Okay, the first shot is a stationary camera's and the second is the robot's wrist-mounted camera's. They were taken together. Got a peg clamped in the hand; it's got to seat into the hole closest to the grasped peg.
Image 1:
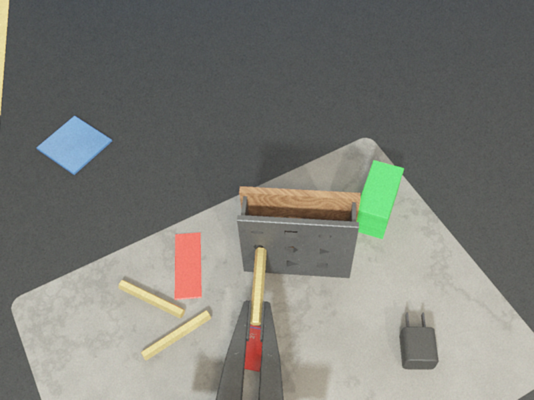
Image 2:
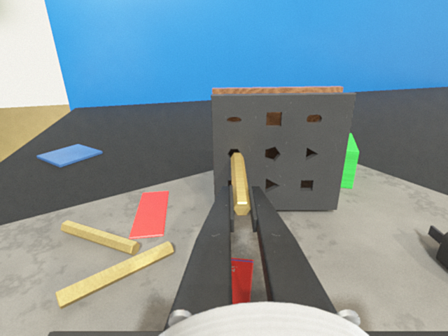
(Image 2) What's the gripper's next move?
Swing the peg's rear end 2 degrees closer to the camera, pivoting on its leading end. Shift the peg 1.9 mm left and 2.1 mm closer to the camera. Then slide it straight in.

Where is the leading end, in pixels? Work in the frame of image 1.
[261, 249]

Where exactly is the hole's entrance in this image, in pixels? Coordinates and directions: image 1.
[258, 247]

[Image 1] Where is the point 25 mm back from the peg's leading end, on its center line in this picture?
[258, 278]

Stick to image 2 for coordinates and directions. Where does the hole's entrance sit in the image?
[234, 154]

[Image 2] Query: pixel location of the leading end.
[237, 157]

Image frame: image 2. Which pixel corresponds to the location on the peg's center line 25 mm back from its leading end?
[238, 174]

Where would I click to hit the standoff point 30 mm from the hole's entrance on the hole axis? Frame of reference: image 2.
[234, 172]

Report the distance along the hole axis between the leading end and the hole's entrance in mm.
0.3 mm

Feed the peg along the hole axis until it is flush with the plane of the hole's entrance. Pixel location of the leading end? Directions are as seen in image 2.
[237, 157]

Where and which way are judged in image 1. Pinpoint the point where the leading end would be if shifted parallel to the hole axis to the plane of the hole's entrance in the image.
[261, 249]

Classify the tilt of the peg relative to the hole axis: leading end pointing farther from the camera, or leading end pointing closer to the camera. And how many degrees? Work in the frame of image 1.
2 degrees closer

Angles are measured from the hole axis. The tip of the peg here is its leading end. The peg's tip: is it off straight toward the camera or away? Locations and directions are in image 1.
Toward, by 2°.
